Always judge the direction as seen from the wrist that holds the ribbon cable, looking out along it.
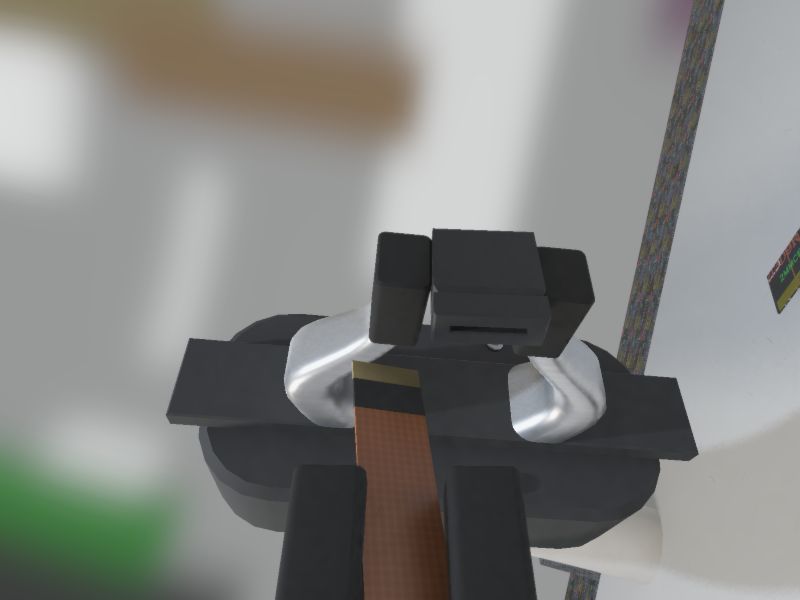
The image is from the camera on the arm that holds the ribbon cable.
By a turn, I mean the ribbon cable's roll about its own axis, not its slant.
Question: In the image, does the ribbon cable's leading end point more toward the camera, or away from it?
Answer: away
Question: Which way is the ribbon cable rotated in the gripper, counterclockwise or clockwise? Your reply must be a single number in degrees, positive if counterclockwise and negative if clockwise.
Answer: -20
